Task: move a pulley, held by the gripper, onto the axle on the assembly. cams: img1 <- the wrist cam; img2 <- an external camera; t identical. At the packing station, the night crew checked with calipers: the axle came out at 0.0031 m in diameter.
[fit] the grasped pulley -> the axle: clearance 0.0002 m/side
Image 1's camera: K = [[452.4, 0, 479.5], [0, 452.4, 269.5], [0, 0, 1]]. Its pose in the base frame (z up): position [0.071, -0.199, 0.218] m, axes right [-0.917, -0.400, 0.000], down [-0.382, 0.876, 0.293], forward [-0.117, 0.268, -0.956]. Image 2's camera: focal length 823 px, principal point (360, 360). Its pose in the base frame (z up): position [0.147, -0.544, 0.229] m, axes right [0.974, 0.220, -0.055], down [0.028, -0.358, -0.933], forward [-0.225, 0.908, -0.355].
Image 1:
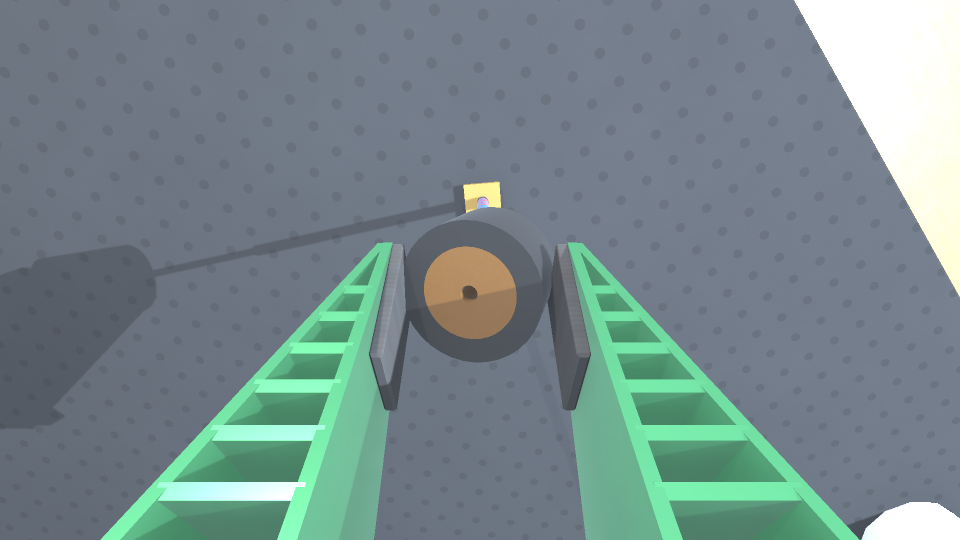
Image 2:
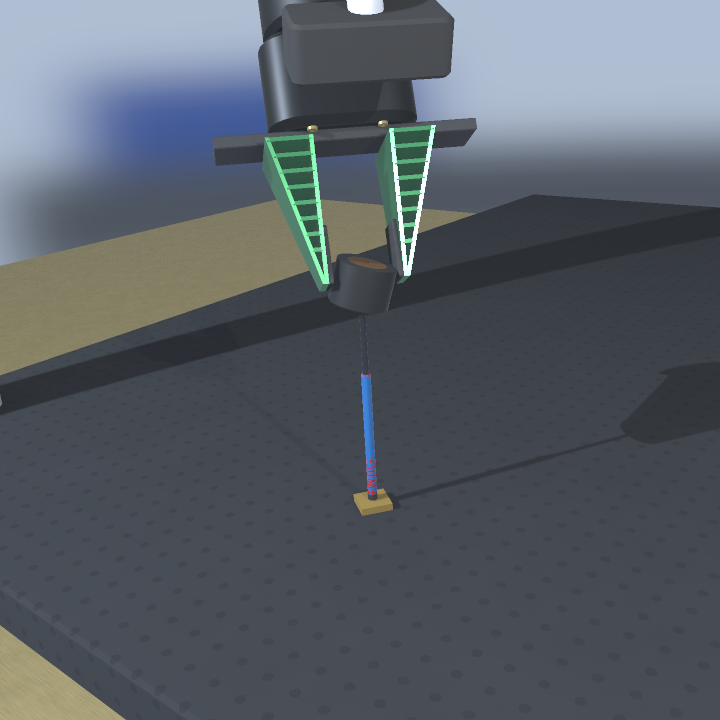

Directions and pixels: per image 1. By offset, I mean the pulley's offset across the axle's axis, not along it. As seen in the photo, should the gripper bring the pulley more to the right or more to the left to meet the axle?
It should bring it more to the left.

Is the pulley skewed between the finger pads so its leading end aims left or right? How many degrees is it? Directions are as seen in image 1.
Right, 15.5°

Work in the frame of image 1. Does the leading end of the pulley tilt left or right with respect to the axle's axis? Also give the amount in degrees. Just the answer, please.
Right, 15.3°

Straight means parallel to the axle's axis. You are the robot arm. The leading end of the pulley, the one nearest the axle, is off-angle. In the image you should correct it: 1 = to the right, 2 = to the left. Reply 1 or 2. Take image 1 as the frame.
2

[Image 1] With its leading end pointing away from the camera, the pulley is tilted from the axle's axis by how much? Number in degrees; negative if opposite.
3.1

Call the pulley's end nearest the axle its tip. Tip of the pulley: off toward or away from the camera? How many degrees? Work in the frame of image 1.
Away, 3.1°
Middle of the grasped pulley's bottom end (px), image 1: (494, 267)
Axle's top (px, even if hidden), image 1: (485, 261)
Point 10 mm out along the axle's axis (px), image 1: (485, 273)
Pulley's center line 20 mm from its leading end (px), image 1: (470, 292)
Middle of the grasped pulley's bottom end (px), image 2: (357, 304)
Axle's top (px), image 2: (362, 314)
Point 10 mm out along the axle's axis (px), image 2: (361, 295)
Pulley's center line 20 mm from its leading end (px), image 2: (366, 265)
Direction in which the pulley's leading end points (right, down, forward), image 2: [-0.22, 0.92, 0.33]
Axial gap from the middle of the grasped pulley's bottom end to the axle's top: 6 mm
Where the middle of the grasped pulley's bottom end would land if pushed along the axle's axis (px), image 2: (358, 315)
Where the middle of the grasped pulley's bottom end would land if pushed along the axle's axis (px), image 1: (493, 261)

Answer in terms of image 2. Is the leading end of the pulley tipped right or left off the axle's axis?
Left

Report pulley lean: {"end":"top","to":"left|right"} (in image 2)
{"end":"top","to":"right"}

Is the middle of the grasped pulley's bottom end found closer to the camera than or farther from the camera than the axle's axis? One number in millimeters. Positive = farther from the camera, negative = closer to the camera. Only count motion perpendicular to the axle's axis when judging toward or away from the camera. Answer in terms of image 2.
0
